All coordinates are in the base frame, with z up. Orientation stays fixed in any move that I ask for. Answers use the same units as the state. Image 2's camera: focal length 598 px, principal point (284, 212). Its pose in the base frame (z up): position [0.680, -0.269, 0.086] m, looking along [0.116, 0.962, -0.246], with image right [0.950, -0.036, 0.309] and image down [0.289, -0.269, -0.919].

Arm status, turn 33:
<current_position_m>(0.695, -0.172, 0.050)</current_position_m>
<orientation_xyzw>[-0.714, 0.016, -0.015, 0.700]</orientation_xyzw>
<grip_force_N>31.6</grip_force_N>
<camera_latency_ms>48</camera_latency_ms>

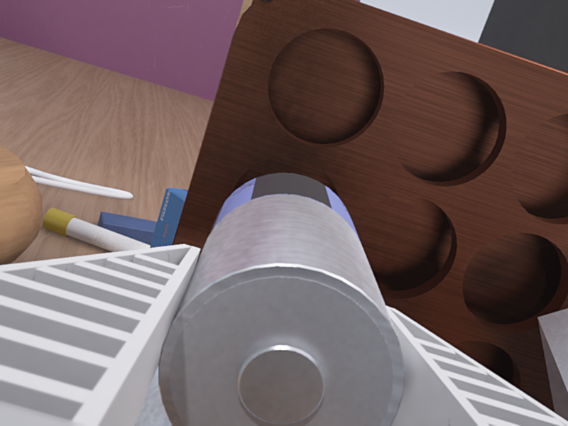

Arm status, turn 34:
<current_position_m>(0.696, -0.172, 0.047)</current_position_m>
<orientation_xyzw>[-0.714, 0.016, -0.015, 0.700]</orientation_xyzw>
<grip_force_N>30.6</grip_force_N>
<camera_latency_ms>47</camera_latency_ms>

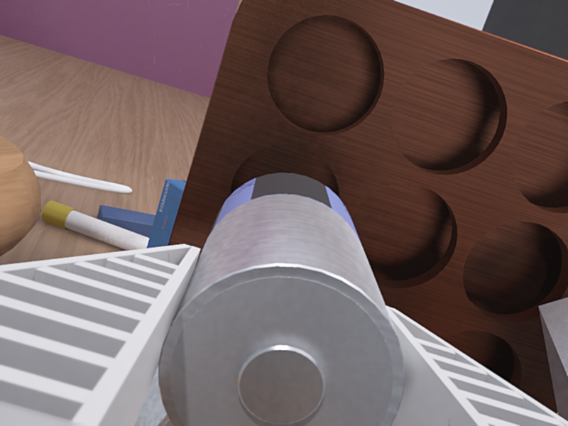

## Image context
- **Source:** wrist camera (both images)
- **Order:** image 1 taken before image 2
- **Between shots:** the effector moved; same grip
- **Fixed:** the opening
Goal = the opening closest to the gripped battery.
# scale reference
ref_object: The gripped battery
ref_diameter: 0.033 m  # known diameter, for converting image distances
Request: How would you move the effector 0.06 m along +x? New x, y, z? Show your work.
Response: Now at (0.696, -0.172, 0.047)
Move by (0.060, 0.000, 0.000)
x: 0.696 + 0.060 = 0.756
y: -0.172 + 0.000 = -0.172
z: 0.047 + 0.000 = 0.047
Answer: (0.756, -0.172, 0.047)

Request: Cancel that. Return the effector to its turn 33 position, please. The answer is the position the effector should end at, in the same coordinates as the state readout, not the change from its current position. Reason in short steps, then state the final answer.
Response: Now at (0.696, -0.172, 0.047)
Move by (-0.001, 0.000, 0.003)
x: 0.696 - 0.001 = 0.695
y: -0.172 + 0.000 = -0.172
z: 0.047 + 0.003 = 0.050
Answer: (0.695, -0.172, 0.050)

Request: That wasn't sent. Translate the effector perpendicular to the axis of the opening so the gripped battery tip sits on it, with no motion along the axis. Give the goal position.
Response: (0.696, -0.172, 0.047)
